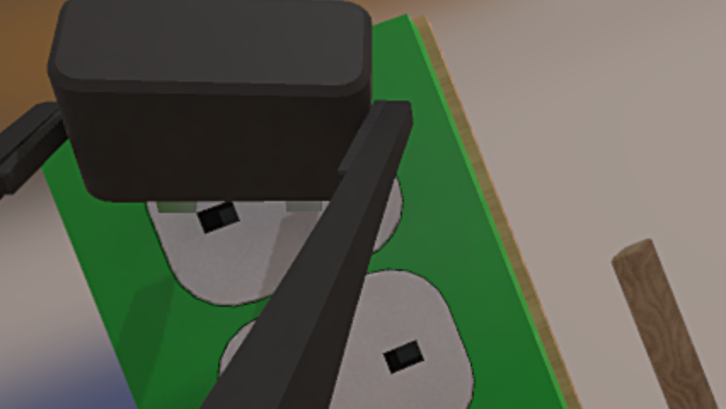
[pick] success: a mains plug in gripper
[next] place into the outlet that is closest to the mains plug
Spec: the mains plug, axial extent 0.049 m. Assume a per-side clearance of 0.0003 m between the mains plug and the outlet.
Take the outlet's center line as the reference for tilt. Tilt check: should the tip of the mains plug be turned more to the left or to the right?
right

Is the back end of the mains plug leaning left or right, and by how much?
Right, 6°

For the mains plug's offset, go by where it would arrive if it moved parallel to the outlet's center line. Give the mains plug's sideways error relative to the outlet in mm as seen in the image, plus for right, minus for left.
-5 mm

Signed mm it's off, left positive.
5 mm

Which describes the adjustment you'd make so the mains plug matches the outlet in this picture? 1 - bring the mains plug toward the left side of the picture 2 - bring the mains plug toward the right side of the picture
2

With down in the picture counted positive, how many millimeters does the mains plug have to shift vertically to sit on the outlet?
-2 mm

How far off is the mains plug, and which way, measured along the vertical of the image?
2 mm toward the bottom

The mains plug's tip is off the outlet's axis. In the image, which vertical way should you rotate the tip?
Up

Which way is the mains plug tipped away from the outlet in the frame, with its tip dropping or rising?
dropping

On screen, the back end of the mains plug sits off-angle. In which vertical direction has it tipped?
Up

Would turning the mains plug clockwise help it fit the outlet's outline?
No.

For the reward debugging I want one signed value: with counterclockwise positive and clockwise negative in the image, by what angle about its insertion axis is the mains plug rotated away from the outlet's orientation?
-19°
